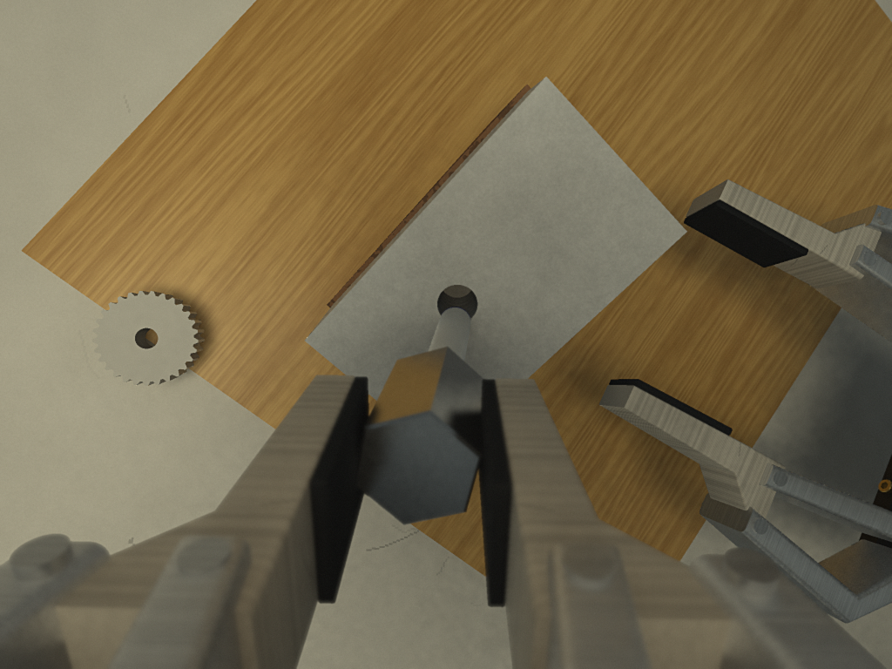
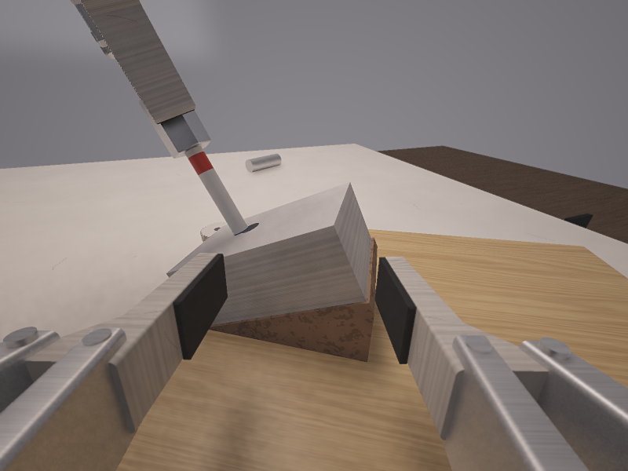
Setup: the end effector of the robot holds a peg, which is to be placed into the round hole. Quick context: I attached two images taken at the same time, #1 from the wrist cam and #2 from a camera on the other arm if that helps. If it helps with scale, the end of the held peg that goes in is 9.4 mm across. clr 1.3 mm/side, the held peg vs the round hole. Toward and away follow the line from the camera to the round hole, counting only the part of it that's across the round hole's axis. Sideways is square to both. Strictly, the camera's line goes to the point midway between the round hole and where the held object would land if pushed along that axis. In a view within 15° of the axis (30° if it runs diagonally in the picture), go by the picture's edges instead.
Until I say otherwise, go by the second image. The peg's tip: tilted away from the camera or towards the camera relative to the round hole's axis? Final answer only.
towards
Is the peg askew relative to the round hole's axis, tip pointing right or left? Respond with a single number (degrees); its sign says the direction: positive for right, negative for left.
0
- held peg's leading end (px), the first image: x=455, y=321
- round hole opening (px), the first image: x=457, y=304
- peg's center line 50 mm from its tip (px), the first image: x=437, y=390
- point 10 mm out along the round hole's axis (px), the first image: x=457, y=313
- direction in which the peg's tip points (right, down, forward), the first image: [0.08, -0.32, 0.94]
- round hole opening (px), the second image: x=249, y=227
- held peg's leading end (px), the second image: x=241, y=231
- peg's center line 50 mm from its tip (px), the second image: x=194, y=152
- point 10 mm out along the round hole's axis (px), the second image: x=241, y=213
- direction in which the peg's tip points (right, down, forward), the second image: [0.43, 0.85, 0.30]
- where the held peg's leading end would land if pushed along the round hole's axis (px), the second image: x=241, y=232
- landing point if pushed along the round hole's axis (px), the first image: x=455, y=321
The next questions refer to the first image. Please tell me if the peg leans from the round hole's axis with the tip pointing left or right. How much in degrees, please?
right, 4°
